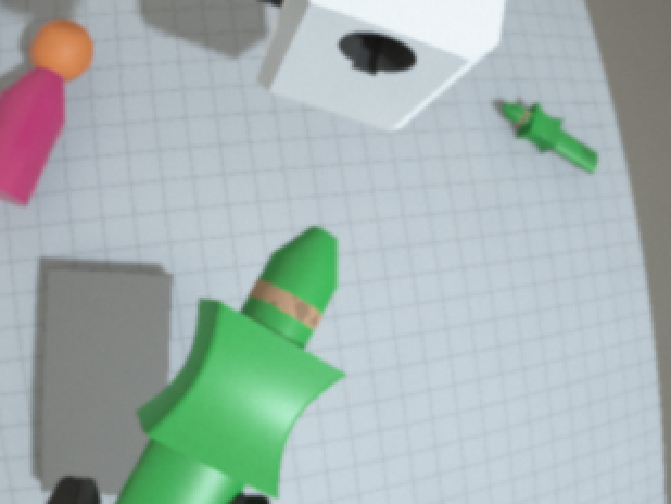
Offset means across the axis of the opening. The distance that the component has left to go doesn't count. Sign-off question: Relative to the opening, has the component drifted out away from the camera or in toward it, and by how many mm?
Out away from the camera, 4 mm

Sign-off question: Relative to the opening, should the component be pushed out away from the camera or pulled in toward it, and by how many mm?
In toward the camera, 4 mm

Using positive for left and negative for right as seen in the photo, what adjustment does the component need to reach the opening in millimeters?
-1 mm

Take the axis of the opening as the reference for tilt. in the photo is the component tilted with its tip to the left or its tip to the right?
right

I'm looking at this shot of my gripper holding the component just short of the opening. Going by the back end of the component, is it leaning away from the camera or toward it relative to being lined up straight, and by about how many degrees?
Toward the camera, 2°

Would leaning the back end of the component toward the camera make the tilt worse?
Yes
